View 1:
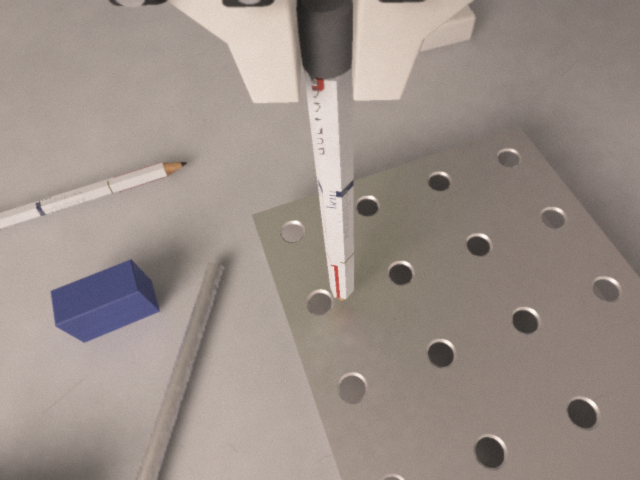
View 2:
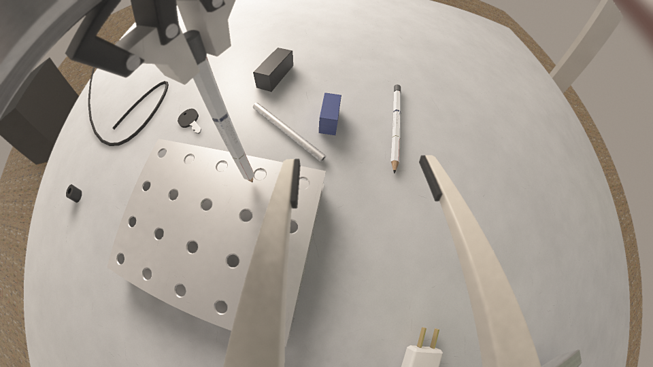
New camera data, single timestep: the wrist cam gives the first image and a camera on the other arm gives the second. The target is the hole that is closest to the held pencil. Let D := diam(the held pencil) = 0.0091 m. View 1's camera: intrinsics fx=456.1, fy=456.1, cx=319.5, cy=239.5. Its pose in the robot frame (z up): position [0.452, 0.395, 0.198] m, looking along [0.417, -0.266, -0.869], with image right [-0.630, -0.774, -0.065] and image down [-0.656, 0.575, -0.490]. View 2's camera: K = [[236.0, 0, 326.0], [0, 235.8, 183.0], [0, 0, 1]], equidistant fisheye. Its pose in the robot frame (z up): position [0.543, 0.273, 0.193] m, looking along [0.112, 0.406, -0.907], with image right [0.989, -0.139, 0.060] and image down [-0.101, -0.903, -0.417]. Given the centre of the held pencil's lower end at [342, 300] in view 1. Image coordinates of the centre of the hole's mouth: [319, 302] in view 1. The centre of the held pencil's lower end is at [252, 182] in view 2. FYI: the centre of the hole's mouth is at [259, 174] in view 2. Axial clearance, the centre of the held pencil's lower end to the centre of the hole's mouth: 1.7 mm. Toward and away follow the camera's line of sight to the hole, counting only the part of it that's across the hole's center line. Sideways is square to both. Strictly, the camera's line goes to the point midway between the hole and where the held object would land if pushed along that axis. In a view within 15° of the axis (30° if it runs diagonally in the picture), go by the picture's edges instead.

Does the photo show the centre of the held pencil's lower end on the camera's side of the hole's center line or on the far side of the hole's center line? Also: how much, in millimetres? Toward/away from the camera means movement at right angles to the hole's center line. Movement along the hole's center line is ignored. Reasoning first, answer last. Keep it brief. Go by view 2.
View 2: lower end at [252, 182], hole at [259, 174]
View 1: lower end at [342, 300], hole at [319, 302]
Let g be the gap along the axis, d the offset away from view 2's camera, and s the offset to the right in view 2
s ≈ -8.1 mm
In view 2 it looks -3.3 mm out along the axis: 0.49 g + 0.87 d + 0.04 s = -3.3
In view 1 it looks -0.8 mm out along the axis: 0.37 g - 0.73 d + 0.58 s = -0.8
Solving: g = 1.8 mm, d = -4.4 mm
Final answer: camera's side, 4.4 mm
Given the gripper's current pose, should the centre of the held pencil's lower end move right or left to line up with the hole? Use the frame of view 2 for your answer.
right
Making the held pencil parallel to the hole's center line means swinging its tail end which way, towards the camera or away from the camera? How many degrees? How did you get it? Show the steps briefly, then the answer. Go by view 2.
If it were straight, the held pencil would be seen about 29° from end-on
It's seen about 29° from end-on
Its tail end leans 29 - 29 = 0°
Final answer: 0°
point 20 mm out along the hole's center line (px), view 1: [316, 282]
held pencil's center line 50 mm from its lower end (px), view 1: [338, 238]
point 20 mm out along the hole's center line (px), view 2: [254, 161]
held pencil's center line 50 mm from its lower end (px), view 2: [234, 146]
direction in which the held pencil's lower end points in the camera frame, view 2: [-0.06, 0.42, 0.91]
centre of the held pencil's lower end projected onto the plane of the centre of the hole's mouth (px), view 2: [252, 182]
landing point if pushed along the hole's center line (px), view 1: [342, 302]
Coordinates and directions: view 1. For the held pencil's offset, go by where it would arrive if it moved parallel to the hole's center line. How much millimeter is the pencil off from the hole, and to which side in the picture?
9.2 mm to the right
